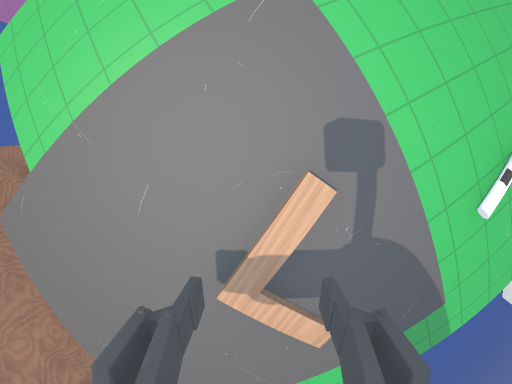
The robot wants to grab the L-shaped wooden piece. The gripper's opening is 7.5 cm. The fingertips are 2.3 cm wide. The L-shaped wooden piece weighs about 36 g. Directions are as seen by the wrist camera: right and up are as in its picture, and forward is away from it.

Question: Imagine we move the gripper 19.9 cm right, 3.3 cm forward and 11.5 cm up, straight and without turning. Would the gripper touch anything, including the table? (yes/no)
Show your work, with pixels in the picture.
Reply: Path of the gripper's tip: (261, 294) to (463, 140)
Height above the table: 5.1 cm to -0.9 cm
After 19.7 cm, a finger hits the table at (473, 146).
Answer: yes
